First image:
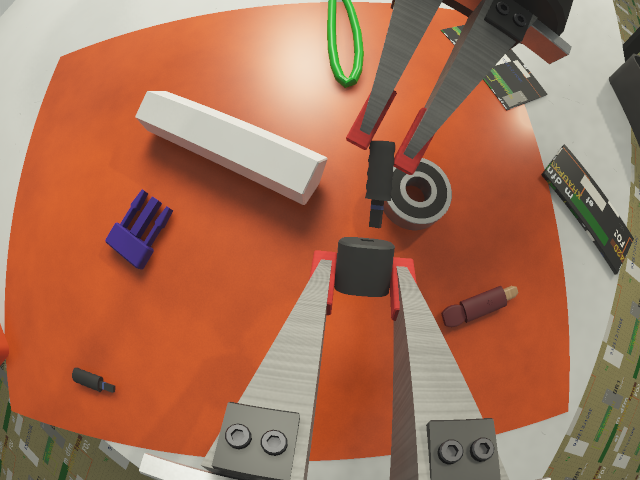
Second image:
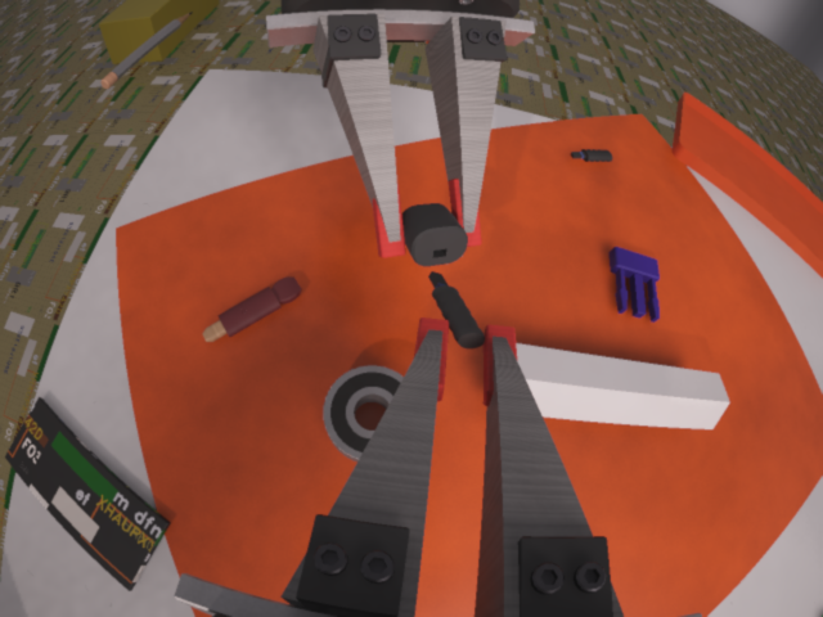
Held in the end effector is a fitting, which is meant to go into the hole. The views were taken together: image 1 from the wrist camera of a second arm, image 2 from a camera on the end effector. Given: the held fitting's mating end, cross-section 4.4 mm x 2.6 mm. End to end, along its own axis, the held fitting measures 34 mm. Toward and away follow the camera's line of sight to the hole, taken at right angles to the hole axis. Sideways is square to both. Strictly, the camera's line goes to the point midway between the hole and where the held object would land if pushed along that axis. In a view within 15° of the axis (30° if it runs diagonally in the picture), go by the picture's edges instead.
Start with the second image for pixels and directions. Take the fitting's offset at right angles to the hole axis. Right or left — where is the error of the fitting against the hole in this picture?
Left

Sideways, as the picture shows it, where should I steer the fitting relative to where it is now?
Further right

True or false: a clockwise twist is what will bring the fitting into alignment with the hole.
False

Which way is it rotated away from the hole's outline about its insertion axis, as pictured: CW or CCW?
CW

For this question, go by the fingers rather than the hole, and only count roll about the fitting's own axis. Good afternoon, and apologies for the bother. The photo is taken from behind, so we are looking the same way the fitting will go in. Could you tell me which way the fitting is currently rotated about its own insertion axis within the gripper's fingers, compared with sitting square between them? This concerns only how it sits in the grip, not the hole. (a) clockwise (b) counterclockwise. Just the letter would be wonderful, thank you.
a

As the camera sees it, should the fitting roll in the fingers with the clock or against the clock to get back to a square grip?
against the clock

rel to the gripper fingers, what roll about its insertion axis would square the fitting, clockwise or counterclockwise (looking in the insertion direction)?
counterclockwise

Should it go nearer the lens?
Yes
